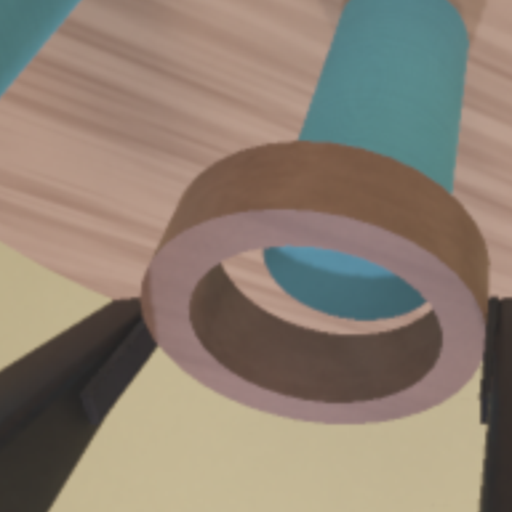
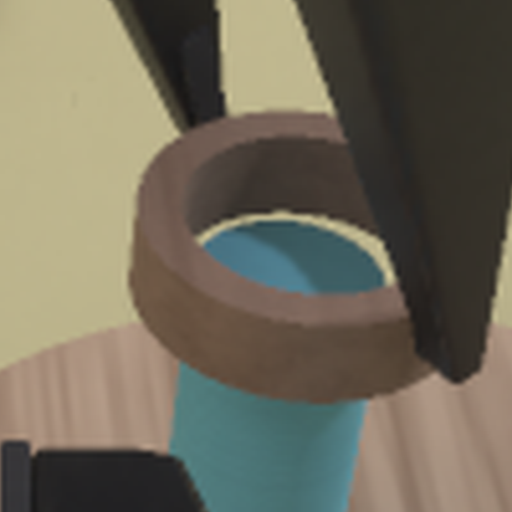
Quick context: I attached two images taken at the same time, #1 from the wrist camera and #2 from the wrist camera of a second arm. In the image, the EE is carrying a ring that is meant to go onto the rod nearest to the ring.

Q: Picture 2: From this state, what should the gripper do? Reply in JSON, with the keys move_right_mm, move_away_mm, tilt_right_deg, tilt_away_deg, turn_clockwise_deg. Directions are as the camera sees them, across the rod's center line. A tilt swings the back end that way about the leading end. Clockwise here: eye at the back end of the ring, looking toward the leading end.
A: {"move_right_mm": -1.3, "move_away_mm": 2.1, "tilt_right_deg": 0, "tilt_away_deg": 0, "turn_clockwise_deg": 0}

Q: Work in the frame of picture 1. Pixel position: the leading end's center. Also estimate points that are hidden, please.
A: [335, 263]

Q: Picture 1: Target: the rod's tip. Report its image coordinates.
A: [354, 264]

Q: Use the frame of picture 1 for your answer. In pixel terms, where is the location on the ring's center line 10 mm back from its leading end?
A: [322, 318]

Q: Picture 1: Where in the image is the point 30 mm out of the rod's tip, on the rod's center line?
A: [311, 455]

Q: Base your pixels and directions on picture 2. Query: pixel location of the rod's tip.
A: [289, 280]

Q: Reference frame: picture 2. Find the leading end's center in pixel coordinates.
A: [298, 290]

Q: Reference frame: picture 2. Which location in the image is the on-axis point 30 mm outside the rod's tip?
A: [319, 86]

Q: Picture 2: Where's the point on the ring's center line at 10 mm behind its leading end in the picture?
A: [308, 228]

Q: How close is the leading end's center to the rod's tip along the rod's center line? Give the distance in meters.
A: 0.0002 m

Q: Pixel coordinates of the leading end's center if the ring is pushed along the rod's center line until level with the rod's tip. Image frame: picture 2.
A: [298, 292]

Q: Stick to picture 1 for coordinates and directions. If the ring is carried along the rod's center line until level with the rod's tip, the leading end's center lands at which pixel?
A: [336, 261]
